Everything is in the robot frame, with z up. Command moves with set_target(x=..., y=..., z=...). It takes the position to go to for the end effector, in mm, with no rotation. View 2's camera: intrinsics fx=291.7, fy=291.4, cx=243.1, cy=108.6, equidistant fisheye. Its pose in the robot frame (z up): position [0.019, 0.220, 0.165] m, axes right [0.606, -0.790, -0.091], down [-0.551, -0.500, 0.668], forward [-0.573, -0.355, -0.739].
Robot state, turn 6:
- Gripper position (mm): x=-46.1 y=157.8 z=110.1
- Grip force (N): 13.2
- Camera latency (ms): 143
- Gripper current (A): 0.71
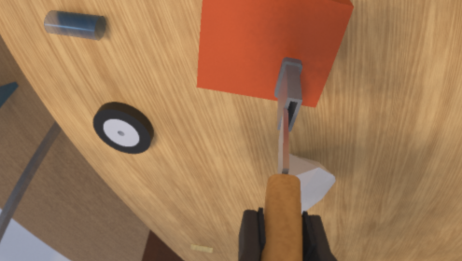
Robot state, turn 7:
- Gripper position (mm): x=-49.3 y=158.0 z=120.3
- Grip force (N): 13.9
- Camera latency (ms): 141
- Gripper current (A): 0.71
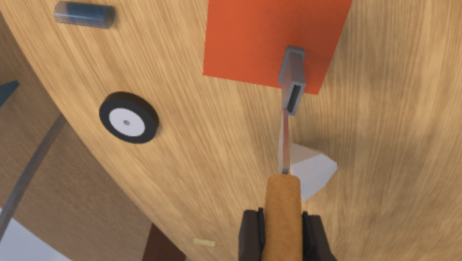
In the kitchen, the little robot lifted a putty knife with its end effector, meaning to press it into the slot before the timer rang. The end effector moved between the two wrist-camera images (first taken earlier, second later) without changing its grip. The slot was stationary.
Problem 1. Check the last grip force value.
13.9 N
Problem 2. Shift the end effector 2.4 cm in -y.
set_target(x=-49.3, y=134.0, z=120.3)
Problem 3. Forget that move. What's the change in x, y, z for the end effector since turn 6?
x=-3.2 y=0.2 z=10.2
